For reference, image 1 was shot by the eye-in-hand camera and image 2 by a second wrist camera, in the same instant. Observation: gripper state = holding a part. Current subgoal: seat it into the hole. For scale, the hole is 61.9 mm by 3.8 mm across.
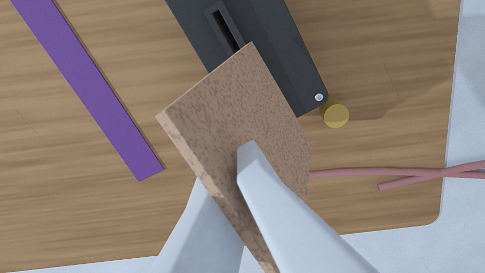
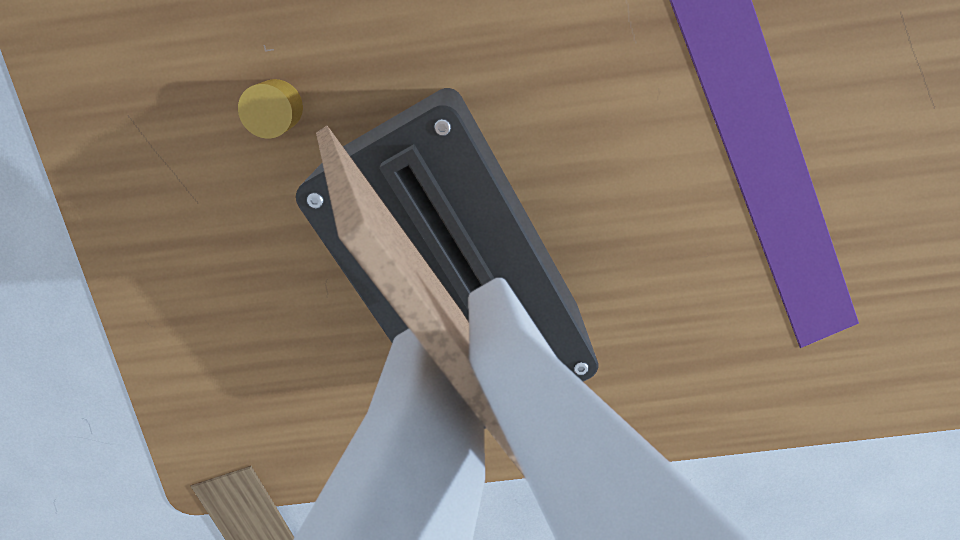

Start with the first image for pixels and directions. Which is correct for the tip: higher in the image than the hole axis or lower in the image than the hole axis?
lower

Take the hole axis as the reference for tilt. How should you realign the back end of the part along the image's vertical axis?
Tilt it up

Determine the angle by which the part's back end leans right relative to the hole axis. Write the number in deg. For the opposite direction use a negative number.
-14
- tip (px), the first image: (280, 96)
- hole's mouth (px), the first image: (246, 67)
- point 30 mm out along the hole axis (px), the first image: (248, 80)
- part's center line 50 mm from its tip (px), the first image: (264, 136)
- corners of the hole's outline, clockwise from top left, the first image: (211, 13), (218, 9), (277, 116), (270, 119)
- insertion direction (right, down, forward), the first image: [-0.01, -0.37, 0.93]
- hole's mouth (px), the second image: (460, 264)
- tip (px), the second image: (393, 228)
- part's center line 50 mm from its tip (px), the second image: (427, 291)
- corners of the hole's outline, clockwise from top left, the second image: (395, 172), (408, 165), (518, 347), (507, 353)
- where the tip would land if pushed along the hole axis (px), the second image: (396, 219)
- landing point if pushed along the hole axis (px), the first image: (278, 92)
